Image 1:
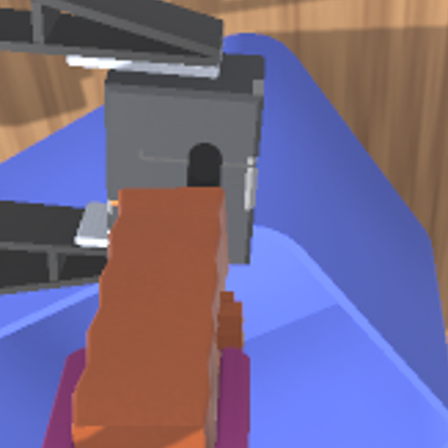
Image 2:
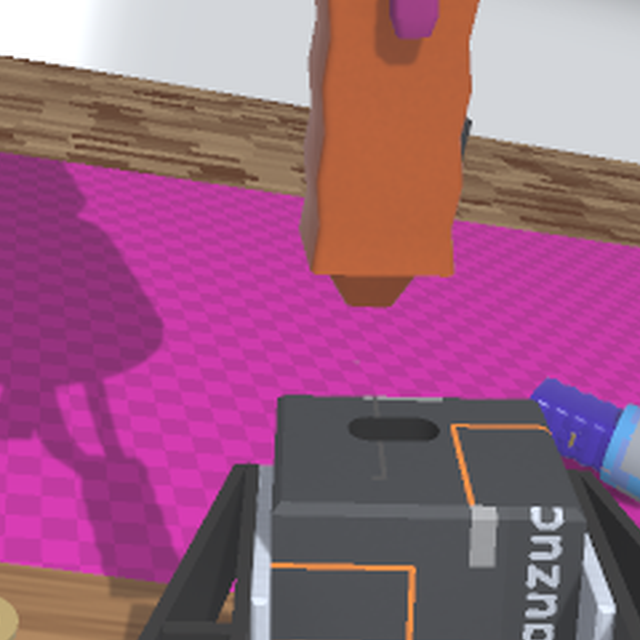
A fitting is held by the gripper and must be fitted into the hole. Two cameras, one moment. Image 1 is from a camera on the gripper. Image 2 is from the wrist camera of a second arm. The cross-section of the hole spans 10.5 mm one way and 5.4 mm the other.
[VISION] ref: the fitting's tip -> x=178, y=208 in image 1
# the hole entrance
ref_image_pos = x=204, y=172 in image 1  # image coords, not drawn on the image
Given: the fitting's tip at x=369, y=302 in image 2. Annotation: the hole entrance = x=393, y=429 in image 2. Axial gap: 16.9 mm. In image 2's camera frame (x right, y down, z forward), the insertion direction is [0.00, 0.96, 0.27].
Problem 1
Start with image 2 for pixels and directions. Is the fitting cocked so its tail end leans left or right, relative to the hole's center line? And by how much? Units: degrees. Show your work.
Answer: Tip at x=369, y=302
30 mm back along its center line: x=389, y=27
If it were straight, that would be at x=377, y=26
The difference has a component of 12.0 px right
At about 9.99 px/mm, that's 12.0 / 9.99 = 1.2 mm
Its tail end leans asin(1.2 / 30) = 2° that way, so its tip points left
=> right, 2 deg
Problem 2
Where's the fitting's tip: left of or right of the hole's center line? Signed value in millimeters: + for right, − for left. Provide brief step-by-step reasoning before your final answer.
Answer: Tip at x=369, y=302, hole at x=393, y=429
Gap along the axis ≈ 16.9 mm
Pushed straight in, it lands at x=364, y=442
Its miss has a component of 28.3 px left
Scale that way ≈ 8.87 px/mm
Offset = 28.3 / 8.87 = 3.2 mm
=> -3.2
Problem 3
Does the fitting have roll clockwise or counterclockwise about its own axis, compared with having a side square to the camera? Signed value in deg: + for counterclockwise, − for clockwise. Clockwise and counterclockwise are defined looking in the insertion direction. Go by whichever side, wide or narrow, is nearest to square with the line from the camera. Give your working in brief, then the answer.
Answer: Across its tip, its midline runs from x=344, y=302 to x=393, y=302
Square to the camera, that would run from x=344, y=300 to x=393, y=304
So it's rolled about 11° counterclockwise
=> 11
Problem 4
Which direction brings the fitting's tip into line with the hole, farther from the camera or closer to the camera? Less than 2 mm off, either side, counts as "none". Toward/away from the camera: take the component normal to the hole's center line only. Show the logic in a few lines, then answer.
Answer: Image 2: tip at x=369, y=302, hole at x=393, y=429
Image 1: tip at x=178, y=208, hole at x=204, y=172
Let g be the gap along the axis, d the offset away from image 2's camera, and s the offset to the right in image 2
s ≈ -3.2 mm
In image 2 it looks 13.1 mm out along the axis: 0.87 g + 0.5 d + 0.01 s = 13.1
In image 1 it looks -3.1 mm across the axis (right is positive): 1.0 d - 0.03 s = -3.1
Solving: g = 16.9 mm, d = -3.2 mm
=> farther
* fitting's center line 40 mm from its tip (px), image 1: x=151, y=409
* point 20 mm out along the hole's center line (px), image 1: x=197, y=241
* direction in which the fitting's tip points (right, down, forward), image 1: [0.00, -0.63, 0.77]
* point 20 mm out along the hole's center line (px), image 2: x=399, y=266
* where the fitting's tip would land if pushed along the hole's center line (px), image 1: x=186, y=151
